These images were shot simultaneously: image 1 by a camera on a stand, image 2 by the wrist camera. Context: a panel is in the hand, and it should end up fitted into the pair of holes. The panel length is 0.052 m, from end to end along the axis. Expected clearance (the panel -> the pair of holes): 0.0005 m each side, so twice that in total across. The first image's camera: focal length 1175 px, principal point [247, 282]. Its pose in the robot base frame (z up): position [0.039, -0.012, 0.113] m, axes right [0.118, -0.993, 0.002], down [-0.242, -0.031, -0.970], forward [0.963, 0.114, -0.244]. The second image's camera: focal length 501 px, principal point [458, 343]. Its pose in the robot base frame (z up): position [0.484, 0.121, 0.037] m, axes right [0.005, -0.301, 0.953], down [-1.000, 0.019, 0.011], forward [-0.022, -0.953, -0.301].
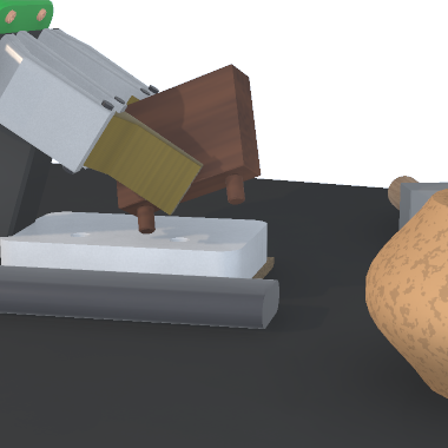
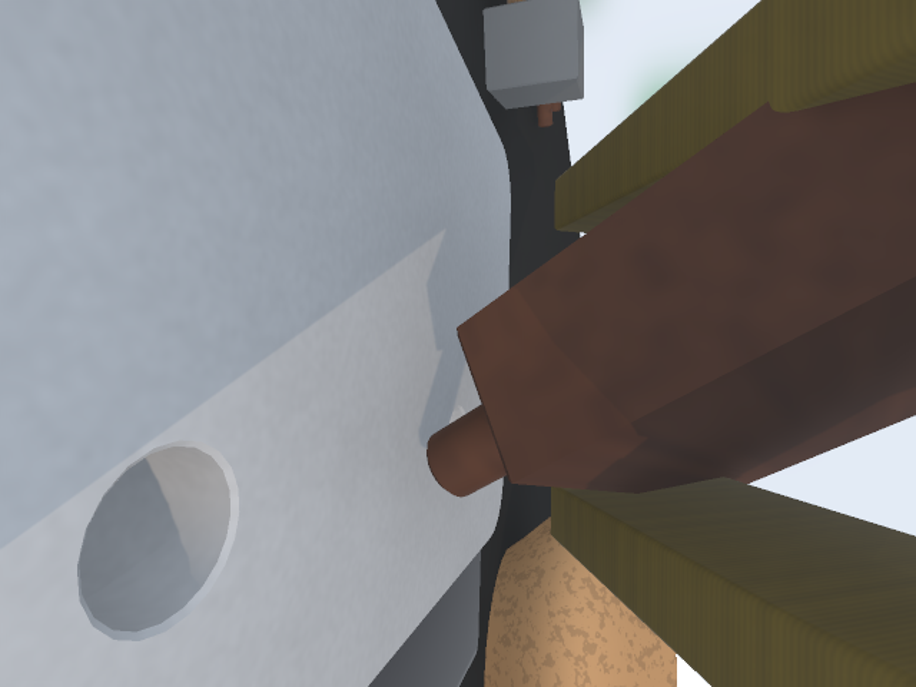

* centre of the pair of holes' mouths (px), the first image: [129, 237]
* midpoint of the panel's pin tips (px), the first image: [191, 216]
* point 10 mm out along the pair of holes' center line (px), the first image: [128, 211]
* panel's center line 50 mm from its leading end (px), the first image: [179, 98]
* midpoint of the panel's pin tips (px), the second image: [548, 477]
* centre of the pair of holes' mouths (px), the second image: [382, 463]
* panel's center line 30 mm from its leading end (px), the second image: [800, 351]
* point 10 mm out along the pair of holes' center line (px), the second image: [505, 475]
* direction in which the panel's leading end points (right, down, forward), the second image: [-0.74, 0.52, 0.42]
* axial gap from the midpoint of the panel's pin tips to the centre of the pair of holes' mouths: 10.0 mm
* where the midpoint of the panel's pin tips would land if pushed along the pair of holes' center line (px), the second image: [470, 470]
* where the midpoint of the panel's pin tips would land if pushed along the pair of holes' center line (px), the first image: [191, 243]
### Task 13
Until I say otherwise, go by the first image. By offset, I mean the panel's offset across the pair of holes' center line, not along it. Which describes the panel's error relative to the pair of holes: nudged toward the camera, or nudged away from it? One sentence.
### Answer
It's nudged toward the camera.
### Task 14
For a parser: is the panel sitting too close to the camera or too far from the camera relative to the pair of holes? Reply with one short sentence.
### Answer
It is too close to the camera.
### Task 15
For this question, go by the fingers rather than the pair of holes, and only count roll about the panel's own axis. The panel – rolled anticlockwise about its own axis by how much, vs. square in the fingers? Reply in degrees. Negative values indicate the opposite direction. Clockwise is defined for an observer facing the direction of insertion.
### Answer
-15
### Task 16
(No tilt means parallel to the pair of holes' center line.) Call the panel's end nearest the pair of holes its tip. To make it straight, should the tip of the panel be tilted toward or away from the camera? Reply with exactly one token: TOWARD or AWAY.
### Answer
AWAY
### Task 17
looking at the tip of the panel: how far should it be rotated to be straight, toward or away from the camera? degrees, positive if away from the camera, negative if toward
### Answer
+34°
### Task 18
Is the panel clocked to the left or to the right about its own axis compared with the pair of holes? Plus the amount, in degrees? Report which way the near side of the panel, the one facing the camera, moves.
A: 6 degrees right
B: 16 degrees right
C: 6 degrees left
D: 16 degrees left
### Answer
D
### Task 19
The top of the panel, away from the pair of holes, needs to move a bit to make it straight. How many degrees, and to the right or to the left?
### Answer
4° to the right
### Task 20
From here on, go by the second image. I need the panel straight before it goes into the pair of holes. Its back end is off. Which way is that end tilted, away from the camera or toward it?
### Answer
Toward the camera.
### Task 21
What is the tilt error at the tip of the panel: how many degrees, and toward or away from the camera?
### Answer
21° away from the camera
